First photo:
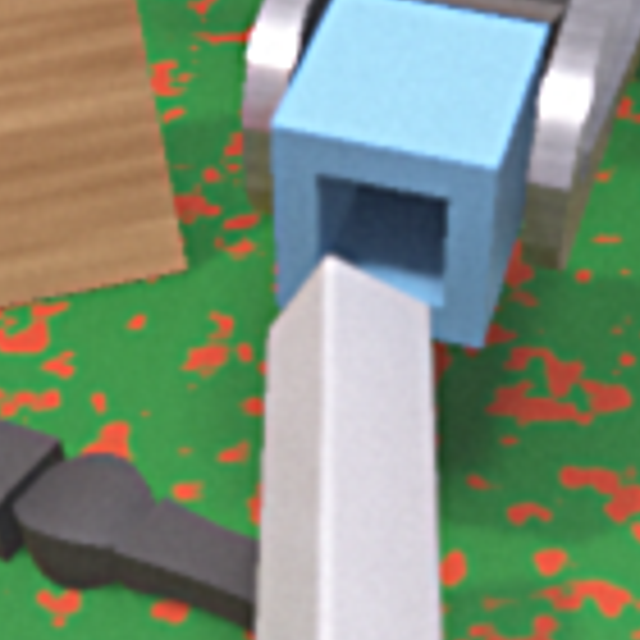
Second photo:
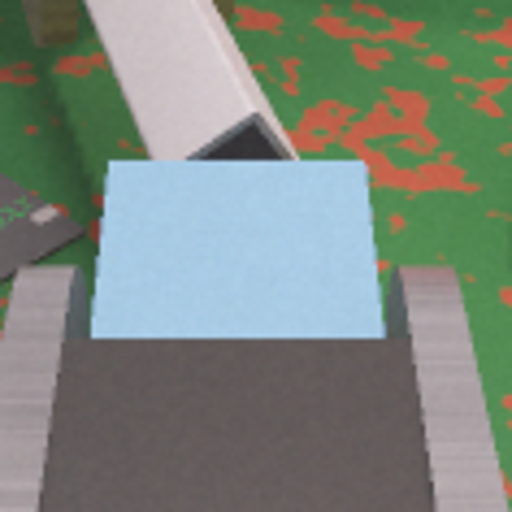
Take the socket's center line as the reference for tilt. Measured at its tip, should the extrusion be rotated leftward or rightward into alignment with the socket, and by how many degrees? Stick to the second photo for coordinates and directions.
Leftward, 15°
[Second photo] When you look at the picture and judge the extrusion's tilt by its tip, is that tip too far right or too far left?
The tip is too far right.
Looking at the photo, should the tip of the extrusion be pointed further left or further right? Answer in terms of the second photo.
It should be pointed further left.
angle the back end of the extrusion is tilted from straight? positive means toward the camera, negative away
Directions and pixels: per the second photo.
-2°
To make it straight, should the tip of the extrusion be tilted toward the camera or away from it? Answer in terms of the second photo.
The tip should be tilted 2° away from the camera.
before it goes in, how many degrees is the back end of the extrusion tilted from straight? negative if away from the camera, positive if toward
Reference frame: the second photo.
-2°
